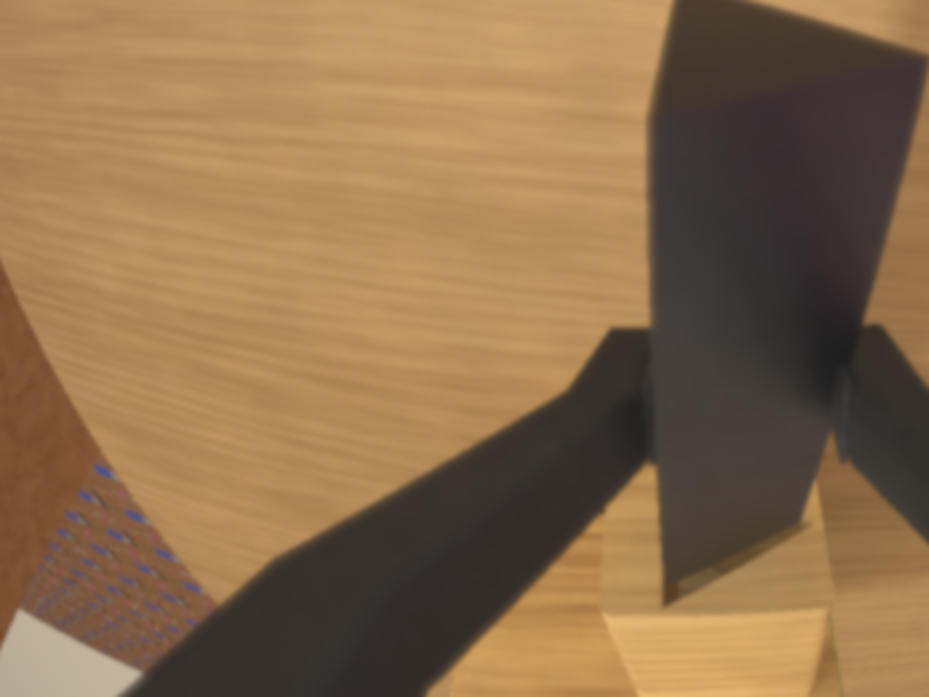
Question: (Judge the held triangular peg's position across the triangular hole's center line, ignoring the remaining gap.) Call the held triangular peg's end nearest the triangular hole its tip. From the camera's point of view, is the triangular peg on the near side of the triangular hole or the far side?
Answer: The near side.

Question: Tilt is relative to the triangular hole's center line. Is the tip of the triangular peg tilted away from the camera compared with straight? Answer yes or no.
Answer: yes

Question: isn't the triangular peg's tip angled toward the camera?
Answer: no

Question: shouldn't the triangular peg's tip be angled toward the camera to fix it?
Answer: yes

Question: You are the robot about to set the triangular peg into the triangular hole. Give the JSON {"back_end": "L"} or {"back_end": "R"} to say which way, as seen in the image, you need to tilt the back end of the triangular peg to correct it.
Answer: {"back_end": "L"}

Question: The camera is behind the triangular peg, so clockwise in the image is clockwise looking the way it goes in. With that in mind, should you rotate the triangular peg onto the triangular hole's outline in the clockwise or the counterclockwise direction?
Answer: Rotate it in the counterclockwise direction.

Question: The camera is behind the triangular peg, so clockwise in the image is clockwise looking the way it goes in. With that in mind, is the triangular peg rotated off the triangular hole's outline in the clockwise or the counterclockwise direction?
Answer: It's rotated off in the clockwise direction.

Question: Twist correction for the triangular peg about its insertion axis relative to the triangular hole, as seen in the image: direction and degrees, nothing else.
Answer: counterclockwise 3°
